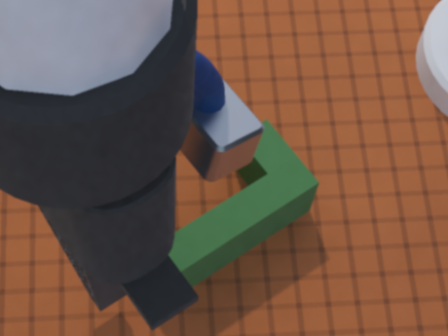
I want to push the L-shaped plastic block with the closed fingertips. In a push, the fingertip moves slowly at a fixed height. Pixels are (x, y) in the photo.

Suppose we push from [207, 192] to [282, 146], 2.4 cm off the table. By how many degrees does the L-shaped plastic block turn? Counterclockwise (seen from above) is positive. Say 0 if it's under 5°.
-11
